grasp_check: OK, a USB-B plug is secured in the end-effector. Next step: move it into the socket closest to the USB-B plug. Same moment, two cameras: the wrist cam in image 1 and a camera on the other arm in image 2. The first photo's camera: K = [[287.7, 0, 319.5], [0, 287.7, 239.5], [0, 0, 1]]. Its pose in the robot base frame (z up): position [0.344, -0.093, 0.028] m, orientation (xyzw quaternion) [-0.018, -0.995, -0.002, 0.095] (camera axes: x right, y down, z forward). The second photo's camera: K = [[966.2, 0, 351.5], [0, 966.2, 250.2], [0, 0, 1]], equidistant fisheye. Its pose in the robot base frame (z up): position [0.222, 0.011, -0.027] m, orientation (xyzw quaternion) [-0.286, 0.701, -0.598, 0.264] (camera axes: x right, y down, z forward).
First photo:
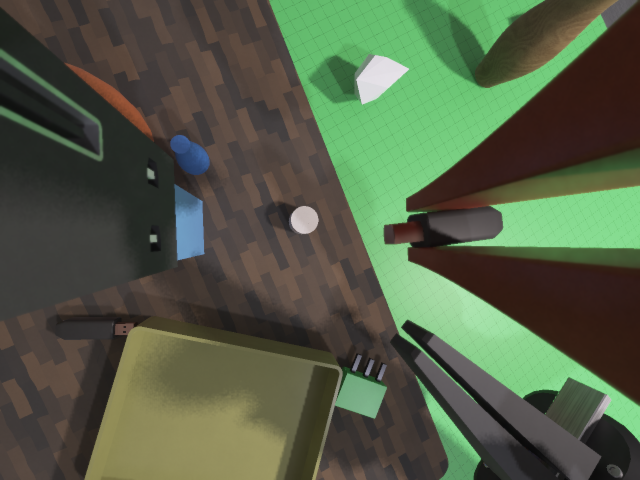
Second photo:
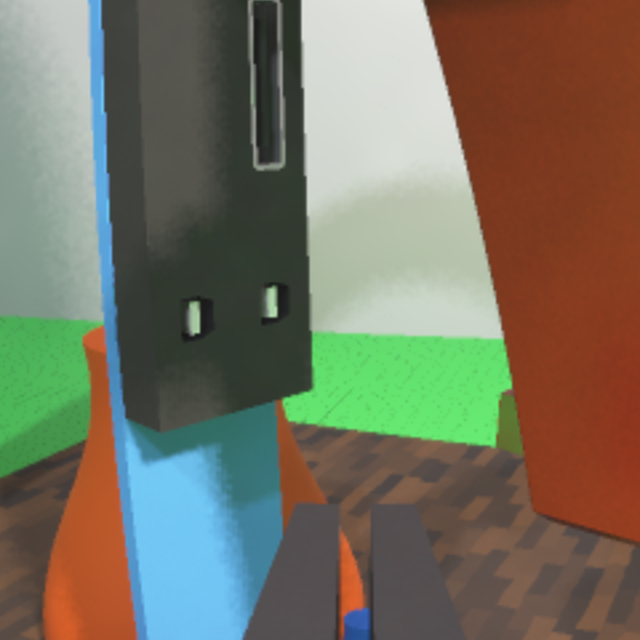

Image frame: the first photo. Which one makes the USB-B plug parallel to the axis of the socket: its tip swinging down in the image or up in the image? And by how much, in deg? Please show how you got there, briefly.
Tip at (388, 234)
30 mm back along its center line: (457, 226)
If it were straight, that would be at (461, 231)
The difference has a component of 6.0 px up in the image
At about 2.59 px/mm, that's 6.0 / 2.59 = 2.3 mm
Its tail end leans asin(2.3 / 30) = 4° that way, so its tip points down in the image
Answer: 4° up

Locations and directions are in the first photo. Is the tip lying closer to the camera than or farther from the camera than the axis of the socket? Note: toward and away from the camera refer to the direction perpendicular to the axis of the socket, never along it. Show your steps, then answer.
The first photo: tip at (388, 234), socket at (155, 238)
The second photo: tip at (510, 412), socket at (197, 318)
Let g be the gap along the axis, d the offset away from the first photo's camera, and s the offset downward in the first photo
s ≈ 1.2 mm
In the first photo it looks 73.4 mm out along the axis: 0.95 g + 0.32 d = 73.4
In the second photo it looks 3.0 mm across the axis (down is positive): 0.93 d + 0.36 s = 3.0
Solving: g = 76.3 mm, d = 2.8 mm
Answer: farther

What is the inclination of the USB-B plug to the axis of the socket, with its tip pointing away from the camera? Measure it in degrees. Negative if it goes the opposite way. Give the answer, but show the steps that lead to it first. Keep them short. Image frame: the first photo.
Tip at (388, 234)
30 mm back along its center line: (457, 226)
If it were straight, that would be at (461, 231)
The difference has a component of 4.0 px farther from the camera
At about 1.72 px/mm, that's 4.0 / 1.72 = 2.3 mm
Its tail end leans asin(2.3 / 30) = 4° that way, so its tip points closer to the camera
Answer: -4

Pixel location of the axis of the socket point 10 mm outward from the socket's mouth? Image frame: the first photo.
(190, 237)

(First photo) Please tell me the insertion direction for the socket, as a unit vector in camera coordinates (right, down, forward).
[-0.98, 0.04, -0.19]

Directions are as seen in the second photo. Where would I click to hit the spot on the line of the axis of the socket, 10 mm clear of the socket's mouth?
(227, 325)

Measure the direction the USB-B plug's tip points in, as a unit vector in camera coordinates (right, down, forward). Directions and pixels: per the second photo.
[-0.75, -0.15, 0.64]

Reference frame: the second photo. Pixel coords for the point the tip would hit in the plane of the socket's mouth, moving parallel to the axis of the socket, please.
(193, 332)

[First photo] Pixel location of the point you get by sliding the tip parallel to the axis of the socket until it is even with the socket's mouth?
(159, 242)
